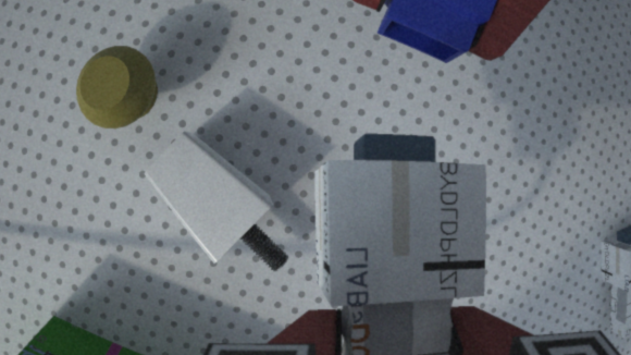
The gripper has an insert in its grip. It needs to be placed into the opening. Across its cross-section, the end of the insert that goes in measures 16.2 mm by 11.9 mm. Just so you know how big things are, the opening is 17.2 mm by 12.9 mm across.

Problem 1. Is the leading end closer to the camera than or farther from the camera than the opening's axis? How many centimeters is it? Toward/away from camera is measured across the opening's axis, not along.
Closer, 0.41 cm
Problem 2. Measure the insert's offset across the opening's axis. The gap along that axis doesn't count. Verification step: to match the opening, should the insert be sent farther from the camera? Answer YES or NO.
YES
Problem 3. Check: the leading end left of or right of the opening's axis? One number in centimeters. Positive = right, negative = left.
0.27
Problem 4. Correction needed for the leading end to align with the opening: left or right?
Left
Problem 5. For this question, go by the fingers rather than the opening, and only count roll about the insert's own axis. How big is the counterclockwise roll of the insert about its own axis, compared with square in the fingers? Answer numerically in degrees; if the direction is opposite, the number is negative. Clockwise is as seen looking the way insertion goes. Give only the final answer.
-10.4
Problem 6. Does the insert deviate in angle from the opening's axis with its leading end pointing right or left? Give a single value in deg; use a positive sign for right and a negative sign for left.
-21.8
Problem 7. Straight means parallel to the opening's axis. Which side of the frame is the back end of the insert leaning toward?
Right
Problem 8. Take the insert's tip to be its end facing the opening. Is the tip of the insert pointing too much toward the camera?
No
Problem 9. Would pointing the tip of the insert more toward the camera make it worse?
No
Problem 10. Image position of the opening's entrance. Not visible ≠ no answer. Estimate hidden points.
x=419, y=41
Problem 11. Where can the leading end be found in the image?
x=393, y=138
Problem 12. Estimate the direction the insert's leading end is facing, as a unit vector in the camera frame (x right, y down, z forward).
[-0.01, -0.99, -0.16]
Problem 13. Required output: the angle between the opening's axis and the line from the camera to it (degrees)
71.8°
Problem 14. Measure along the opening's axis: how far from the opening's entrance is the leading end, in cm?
2.56 cm
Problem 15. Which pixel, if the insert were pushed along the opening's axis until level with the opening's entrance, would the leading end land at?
x=432, y=41
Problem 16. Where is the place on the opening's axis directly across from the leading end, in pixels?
x=381, y=135
